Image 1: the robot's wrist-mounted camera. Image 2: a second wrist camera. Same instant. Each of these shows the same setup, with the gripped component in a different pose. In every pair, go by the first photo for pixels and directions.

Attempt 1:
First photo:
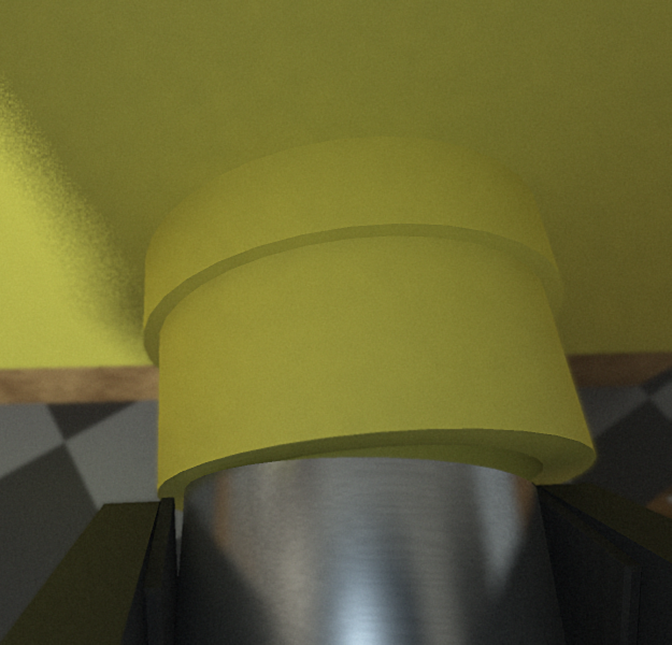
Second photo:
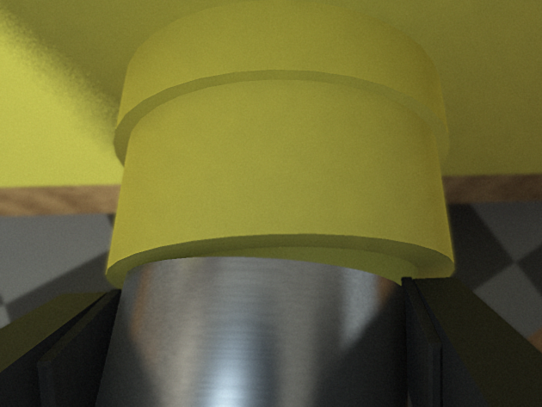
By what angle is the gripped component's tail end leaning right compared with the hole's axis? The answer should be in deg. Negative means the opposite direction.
-4
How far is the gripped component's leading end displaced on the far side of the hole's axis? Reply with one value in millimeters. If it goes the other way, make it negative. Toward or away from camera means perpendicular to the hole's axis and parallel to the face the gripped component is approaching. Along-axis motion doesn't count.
-3
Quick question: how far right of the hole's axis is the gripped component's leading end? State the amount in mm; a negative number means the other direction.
-2
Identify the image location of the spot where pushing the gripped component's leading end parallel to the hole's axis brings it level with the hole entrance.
(350,485)
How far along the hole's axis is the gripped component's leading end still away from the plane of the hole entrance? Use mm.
2 mm

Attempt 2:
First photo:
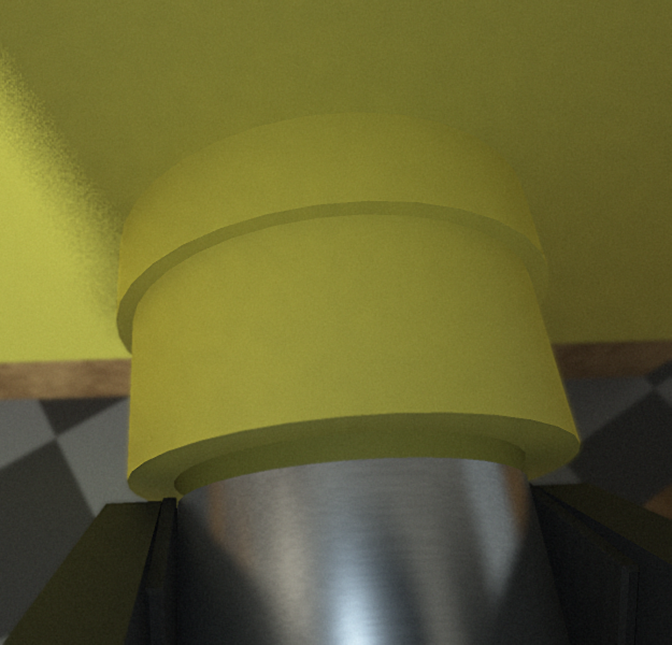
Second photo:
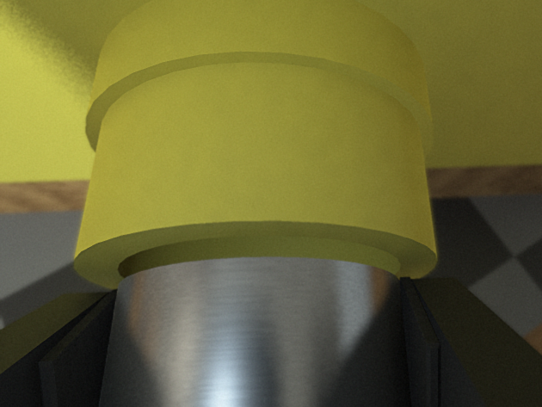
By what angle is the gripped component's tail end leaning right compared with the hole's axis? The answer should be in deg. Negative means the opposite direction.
0
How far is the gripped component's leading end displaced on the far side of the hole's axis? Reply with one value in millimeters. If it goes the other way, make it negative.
0
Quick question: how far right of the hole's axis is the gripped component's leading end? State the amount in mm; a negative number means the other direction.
0
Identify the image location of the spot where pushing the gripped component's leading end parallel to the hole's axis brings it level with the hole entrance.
(343,480)
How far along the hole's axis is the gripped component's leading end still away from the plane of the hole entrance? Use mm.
2 mm
